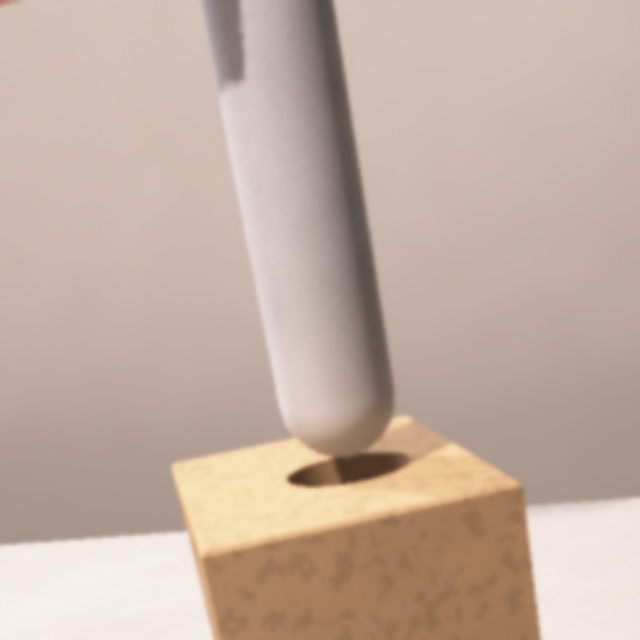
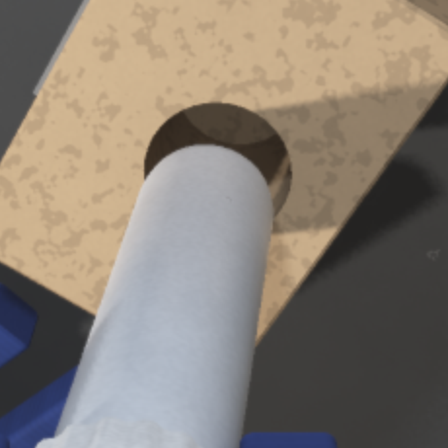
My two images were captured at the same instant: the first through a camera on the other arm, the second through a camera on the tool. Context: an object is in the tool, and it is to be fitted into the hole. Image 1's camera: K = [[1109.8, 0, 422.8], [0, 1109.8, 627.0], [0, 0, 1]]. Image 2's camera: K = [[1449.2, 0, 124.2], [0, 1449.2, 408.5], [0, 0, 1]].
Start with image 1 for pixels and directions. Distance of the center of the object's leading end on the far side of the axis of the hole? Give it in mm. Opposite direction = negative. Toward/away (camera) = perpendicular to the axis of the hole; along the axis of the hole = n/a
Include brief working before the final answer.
Image 1: tip at (347, 454), hole at (348, 468)
Image 2: tip at (211, 187), hole at (217, 173)
Let g be the gap along the axis, d the offset away from image 1's camera, and s the offset to the right in image 1
s ≈ 0.2 mm
In image 1 it looks 2.2 mm out along the axis: 0.97 g + 0.23 d = 2.2
In image 2 it looks 2.0 mm out along the axis: 0.39 g - 0.81 d + 0.43 s = 2.0
Solving: g = 2.5 mm, d = -1.1 mm
Answer: -1.1
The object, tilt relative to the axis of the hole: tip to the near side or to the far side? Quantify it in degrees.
0°
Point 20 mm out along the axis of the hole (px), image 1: (326, 341)
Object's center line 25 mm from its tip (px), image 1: (318, 290)
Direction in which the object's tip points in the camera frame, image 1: [0.15, 0.92, 0.37]
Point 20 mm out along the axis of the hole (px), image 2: (202, 235)
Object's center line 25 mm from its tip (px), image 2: (191, 269)
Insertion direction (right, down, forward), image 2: [0.15, -0.52, 0.84]
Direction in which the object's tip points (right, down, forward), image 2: [0.15, -0.52, 0.84]
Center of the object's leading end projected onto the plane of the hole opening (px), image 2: (213, 180)
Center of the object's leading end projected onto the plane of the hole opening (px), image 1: (350, 470)
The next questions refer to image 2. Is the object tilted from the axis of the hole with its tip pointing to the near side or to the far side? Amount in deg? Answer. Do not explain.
0°
